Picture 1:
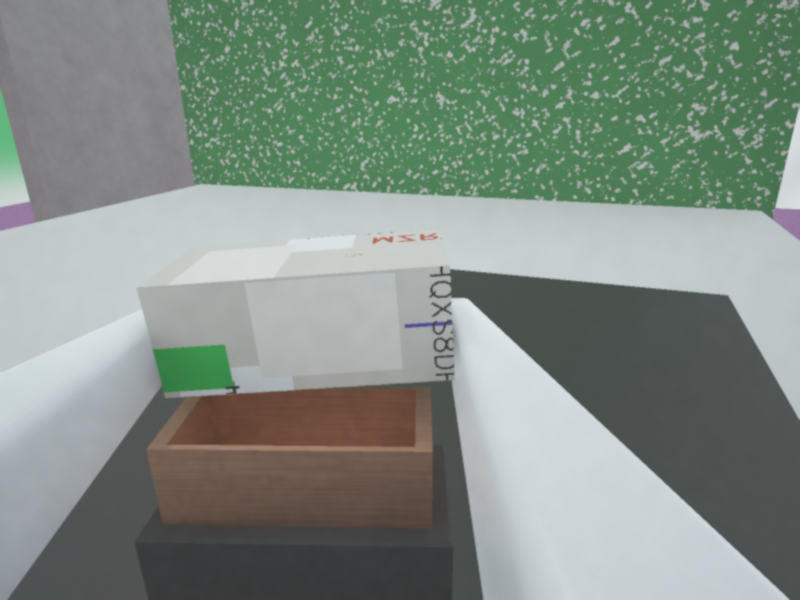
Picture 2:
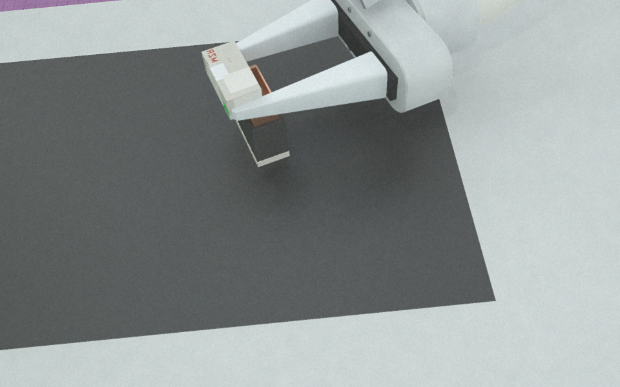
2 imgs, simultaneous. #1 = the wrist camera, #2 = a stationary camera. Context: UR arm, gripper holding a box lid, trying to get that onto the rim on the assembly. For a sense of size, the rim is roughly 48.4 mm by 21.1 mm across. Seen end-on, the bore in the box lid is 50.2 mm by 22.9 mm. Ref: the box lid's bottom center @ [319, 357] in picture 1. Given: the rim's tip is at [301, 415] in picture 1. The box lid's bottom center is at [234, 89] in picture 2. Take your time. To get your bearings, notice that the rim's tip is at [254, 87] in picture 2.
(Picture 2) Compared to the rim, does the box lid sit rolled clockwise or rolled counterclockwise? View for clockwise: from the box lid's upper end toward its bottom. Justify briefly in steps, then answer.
Across its bottom, its midline runs from [217, 95] to [250, 83]
Matched to the rim, that would run from [217, 95] to [250, 84]
So it's rolled about 2° counterclockwise
Answer: counterclockwise

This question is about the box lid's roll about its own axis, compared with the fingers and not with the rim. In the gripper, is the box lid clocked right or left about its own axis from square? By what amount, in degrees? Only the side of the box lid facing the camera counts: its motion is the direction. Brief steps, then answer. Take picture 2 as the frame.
Across its bottom, its midline runs from [217, 95] to [250, 83]
Square in the fingers, that would run from [217, 95] to [250, 83]
So it's rolled about 0°
Answer: 0 degrees

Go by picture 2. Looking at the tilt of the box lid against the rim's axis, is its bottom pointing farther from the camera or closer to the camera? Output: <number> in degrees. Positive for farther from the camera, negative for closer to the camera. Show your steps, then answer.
If it were straight, the box lid would be seen about 45° from end-on
It's seen about 42° from end-on
Its upper end leans 45 - 42 = 3° closer to the camera, so its bottom points farther from the camera
Answer: 3

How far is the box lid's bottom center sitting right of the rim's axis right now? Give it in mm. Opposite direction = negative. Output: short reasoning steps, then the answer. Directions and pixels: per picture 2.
Bottom at [234, 89], rim at [254, 87]
Gap along the axis ≈ 3.9 mm
Pushed straight on, it lands at [234, 93]
Its miss has a component of 20.0 px left
Scale that way ≈ 1.27 px/mm
Offset = 20.0 / 1.27 = 15.7 mm
Answer: -15.7

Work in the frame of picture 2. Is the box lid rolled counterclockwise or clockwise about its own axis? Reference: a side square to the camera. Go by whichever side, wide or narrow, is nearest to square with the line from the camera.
counterclockwise

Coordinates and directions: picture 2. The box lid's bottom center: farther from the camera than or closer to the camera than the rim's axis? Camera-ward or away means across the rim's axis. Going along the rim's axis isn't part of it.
closer

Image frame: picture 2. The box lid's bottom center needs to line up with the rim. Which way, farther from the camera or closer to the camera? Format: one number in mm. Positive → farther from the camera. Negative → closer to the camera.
2.5
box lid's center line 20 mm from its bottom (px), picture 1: [306, 266]
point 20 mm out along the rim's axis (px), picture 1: [291, 315]
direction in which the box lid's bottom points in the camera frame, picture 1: [0.08, 0.93, 0.35]
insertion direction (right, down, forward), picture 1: [0.01, 0.93, 0.36]
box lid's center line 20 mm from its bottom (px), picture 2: [230, 72]
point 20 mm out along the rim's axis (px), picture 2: [251, 69]
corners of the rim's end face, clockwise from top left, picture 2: [231, 72], [256, 64], [277, 103], [252, 112]
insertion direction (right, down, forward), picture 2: [0.04, 0.58, 0.82]
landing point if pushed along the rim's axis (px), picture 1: [320, 373]

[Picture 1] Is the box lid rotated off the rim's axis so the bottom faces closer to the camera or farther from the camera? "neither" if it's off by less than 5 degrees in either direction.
neither

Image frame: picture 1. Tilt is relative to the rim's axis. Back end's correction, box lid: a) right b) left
a

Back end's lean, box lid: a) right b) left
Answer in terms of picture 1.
b

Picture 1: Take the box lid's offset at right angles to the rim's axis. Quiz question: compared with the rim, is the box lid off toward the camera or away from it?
Away from it

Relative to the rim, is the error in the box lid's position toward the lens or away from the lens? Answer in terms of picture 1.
Away from the lens
